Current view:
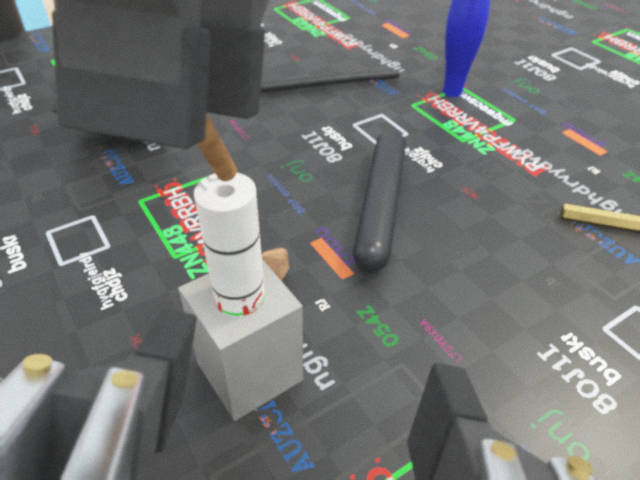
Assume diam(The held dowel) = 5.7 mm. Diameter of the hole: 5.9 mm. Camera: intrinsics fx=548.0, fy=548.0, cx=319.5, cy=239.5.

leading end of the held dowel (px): (226, 172)
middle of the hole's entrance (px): (224, 190)
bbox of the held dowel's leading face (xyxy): [216, 163, 237, 181]
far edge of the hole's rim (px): (224, 184)
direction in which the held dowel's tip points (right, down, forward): [0.11, 0.36, 0.93]
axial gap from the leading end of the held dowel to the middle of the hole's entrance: 9.3 mm
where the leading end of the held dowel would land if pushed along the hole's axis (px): (230, 199)
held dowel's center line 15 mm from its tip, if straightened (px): (220, 124)
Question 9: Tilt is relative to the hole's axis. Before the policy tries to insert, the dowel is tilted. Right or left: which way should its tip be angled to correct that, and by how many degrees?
Left, 12 degrees
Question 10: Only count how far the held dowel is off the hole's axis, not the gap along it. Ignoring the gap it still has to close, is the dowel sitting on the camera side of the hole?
Yes
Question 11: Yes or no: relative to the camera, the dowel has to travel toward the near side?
No
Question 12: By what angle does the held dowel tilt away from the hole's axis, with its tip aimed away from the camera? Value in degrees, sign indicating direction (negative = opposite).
23
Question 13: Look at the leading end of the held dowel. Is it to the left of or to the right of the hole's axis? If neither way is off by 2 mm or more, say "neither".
neither
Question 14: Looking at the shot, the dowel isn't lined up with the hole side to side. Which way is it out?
Right
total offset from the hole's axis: 4.0 mm
